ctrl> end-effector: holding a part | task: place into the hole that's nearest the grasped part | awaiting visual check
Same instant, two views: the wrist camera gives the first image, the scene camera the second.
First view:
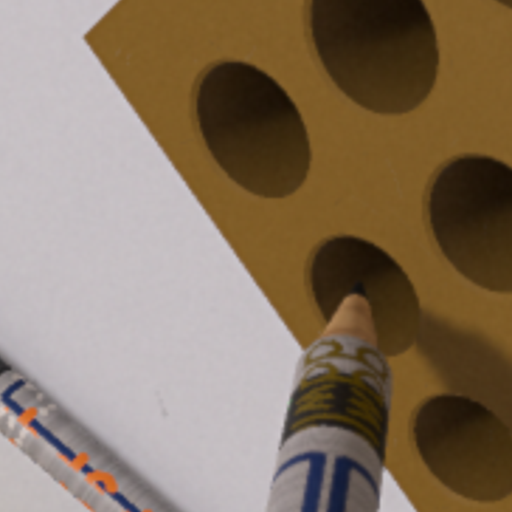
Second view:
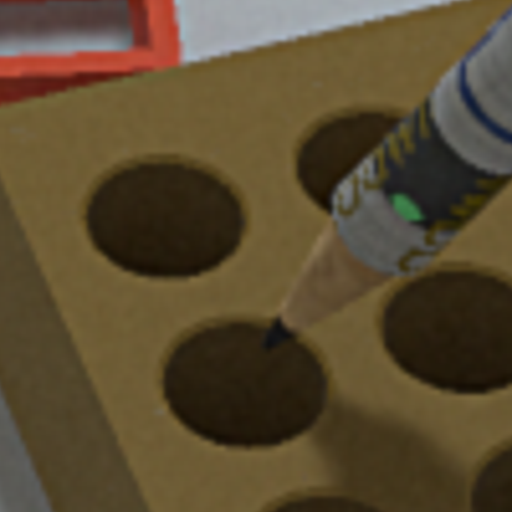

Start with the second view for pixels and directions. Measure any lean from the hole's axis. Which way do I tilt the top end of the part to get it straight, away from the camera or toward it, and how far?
Away from the camera, 4 degrees
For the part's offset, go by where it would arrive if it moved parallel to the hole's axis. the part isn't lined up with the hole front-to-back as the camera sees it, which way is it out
back, away from the camera
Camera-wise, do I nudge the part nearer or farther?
nearer
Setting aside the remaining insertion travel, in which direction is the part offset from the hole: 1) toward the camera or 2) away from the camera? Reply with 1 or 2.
2
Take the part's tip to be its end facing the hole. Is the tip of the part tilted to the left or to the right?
The tip is tilted to the left.
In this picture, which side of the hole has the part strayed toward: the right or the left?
It has strayed toward the right.
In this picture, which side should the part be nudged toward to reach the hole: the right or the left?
It should be nudged toward the left.
